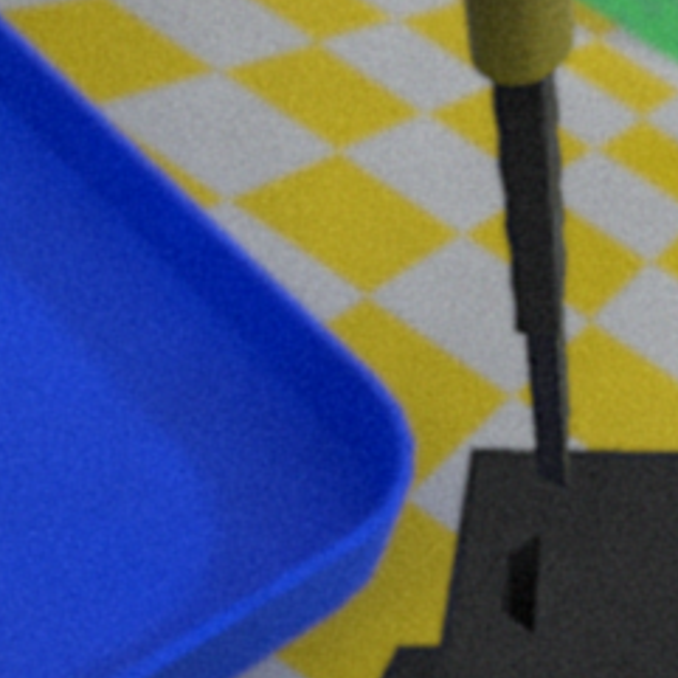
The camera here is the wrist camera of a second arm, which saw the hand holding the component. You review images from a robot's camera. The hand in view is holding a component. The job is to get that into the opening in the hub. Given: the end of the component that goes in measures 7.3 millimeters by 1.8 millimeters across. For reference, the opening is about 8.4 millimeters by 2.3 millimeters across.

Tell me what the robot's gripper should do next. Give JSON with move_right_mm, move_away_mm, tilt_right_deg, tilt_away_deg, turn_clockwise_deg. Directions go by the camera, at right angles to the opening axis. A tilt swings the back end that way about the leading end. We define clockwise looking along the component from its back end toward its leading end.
{"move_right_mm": -2.6, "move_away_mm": -2.8, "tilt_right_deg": 2, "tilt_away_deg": -3, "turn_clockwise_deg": 0}
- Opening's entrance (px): (520, 581)
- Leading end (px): (554, 451)
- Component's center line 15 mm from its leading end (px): (537, 227)
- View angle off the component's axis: 48.9 degrees
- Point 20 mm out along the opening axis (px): (501, 333)
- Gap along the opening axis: 8.8 mm
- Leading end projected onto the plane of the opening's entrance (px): (557, 545)
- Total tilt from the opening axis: 3.4 degrees
